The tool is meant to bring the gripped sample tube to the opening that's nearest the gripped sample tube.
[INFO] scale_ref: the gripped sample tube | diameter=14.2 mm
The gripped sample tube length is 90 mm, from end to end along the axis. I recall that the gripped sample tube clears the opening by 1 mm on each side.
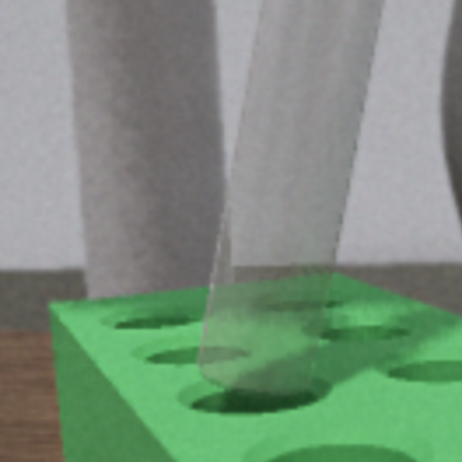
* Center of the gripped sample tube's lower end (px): (252, 382)
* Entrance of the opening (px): (254, 391)
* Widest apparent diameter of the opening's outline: 130 px
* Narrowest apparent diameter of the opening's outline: 35 px
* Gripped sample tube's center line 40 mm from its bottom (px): (312, 58)
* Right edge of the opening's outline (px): (319, 388)
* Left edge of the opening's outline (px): (189, 395)
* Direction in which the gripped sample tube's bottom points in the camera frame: [-0.18, 0.97, 0.14]
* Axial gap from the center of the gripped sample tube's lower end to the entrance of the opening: 2 mm
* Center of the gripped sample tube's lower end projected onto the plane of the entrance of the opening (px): (253, 394)
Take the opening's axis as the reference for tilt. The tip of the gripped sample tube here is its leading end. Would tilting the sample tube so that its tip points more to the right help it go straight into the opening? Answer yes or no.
yes
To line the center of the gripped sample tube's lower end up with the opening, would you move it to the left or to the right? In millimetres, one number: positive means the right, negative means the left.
0
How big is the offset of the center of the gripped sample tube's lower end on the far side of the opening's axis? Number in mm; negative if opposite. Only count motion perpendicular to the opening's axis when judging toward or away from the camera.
-1
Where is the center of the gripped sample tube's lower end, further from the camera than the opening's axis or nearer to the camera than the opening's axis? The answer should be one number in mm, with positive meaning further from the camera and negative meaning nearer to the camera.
-1
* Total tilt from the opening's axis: 13.3°
